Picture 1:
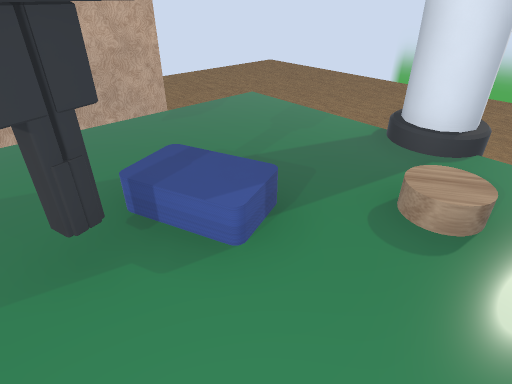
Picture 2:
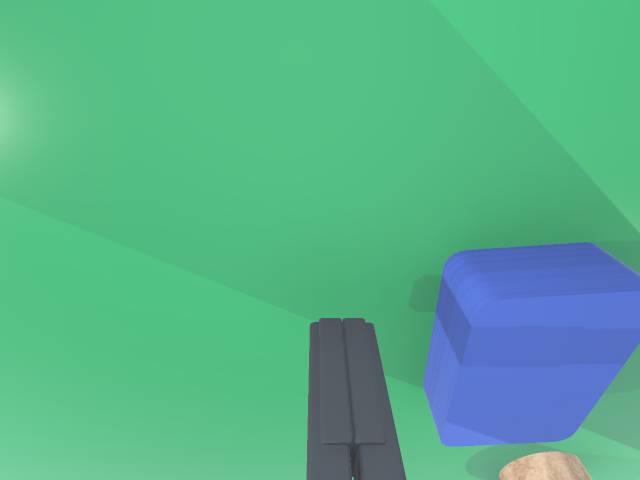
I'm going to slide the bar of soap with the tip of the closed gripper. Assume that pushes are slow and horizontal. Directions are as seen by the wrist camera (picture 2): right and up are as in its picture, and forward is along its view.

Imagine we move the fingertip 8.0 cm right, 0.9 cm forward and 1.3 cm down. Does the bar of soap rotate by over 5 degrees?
Yes
